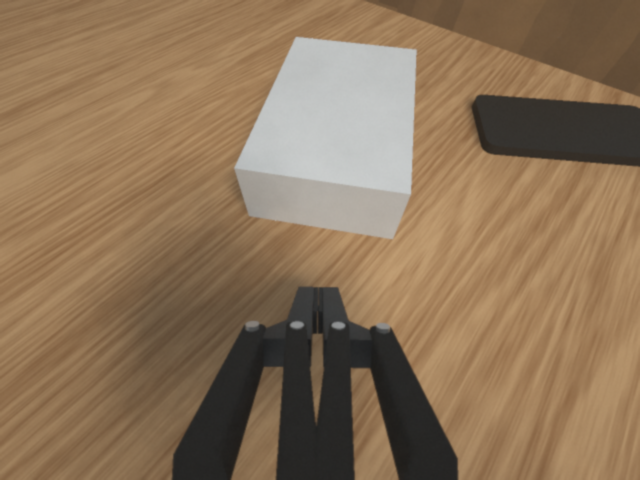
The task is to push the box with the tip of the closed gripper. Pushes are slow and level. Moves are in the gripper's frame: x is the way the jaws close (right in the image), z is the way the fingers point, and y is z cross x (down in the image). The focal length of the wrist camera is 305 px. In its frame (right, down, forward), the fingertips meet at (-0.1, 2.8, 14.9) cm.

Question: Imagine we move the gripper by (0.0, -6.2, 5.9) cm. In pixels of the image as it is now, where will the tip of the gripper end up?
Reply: (319, 170)

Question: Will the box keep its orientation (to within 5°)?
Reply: Yes

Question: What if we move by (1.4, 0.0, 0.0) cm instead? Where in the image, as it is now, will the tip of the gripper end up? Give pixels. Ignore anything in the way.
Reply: (347, 297)

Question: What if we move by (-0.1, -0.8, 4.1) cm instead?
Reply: (316, 259)

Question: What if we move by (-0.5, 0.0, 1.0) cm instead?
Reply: (309, 289)

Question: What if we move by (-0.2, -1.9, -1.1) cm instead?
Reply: (314, 266)

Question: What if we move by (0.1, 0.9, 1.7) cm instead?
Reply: (319, 299)

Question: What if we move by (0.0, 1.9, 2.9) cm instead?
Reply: (318, 307)
